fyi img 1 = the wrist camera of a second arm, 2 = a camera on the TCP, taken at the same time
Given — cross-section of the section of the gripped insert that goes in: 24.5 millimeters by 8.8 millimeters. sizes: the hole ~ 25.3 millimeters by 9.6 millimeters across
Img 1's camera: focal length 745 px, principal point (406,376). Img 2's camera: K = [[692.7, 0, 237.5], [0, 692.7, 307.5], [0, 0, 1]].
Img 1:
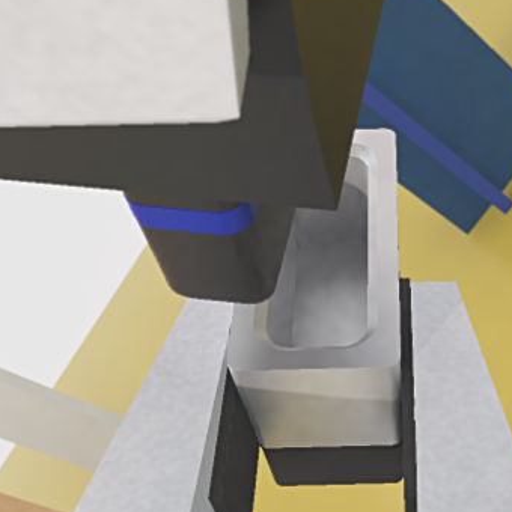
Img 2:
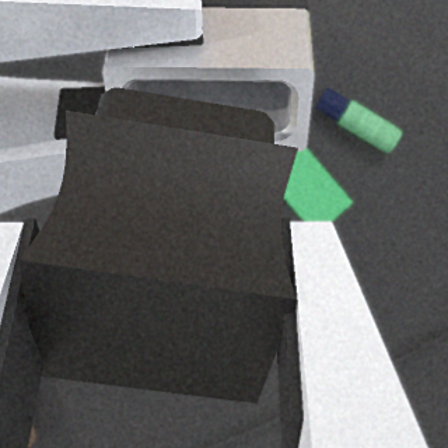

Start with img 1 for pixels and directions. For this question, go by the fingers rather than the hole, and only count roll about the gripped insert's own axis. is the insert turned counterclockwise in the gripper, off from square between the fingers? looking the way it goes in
no
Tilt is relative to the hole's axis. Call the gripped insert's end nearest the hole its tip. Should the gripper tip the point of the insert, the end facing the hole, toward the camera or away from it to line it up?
Toward the camera
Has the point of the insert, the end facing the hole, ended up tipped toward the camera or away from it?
Away from it
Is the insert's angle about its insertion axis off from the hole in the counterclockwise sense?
No.
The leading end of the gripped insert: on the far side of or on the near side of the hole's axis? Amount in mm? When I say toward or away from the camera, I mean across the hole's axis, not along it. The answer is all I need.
near side, 1.7 mm
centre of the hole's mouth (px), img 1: (319,236)
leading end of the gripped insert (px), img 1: (252,193)
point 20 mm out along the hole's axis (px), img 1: (291,61)
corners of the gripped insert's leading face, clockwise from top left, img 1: (237,98), (322,105), (270,306), (170,296)
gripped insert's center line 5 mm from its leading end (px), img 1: (241,151)
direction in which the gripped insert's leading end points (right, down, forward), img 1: [0.01, 0.48, 0.88]
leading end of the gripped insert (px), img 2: (187,123)
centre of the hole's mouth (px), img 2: (209,111)
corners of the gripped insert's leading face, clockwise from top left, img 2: (105,85), (273,113), (262,157), (105,132)
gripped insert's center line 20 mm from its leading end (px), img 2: (171,227)
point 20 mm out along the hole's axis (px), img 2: (204,204)
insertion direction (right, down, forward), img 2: [0.01, -0.81, 0.59]
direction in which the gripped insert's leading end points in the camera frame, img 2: [0.06, -0.81, 0.59]
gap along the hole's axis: 8.8 mm
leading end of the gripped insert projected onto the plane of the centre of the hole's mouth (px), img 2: (190,84)
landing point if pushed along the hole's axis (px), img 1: (269,258)
